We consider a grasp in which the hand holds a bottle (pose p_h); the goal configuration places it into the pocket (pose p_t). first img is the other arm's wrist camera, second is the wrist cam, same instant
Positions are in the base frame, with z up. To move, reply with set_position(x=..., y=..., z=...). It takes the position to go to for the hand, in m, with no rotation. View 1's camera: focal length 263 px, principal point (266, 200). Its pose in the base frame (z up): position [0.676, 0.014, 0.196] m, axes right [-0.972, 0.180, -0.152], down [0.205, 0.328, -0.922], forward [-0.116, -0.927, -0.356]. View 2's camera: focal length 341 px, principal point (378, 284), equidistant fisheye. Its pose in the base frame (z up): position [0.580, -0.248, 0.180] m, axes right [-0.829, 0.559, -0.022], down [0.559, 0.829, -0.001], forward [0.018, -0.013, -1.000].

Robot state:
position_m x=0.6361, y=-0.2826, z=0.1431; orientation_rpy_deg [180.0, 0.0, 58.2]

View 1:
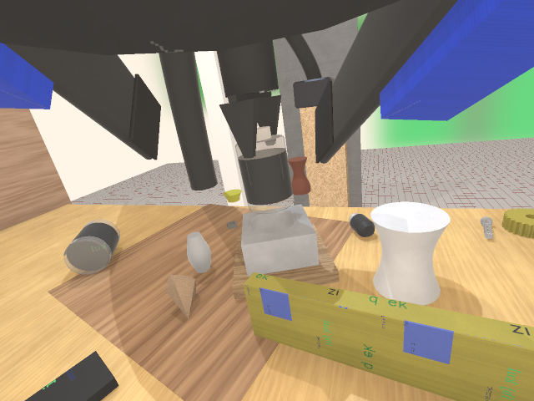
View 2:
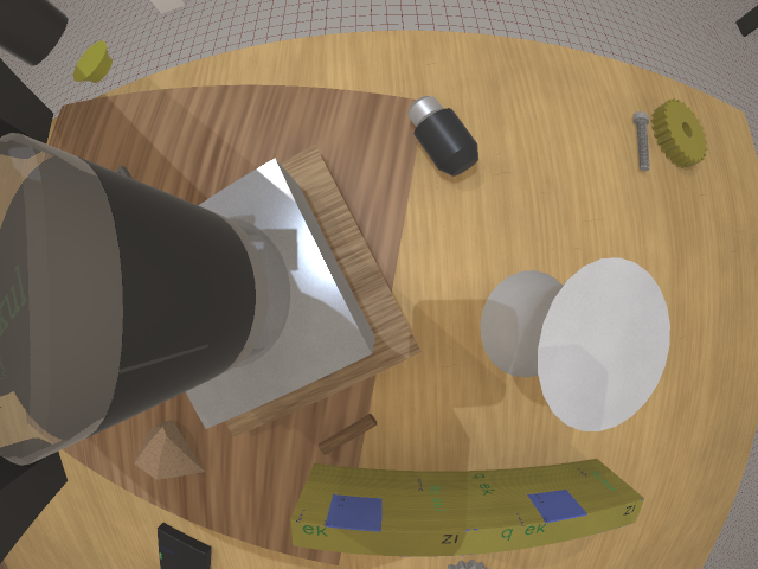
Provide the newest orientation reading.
[180.0, 0.0, 58.2]
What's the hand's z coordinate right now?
0.1431
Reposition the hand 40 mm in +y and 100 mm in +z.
set_position(x=0.6361, y=-0.2426, z=0.2431)
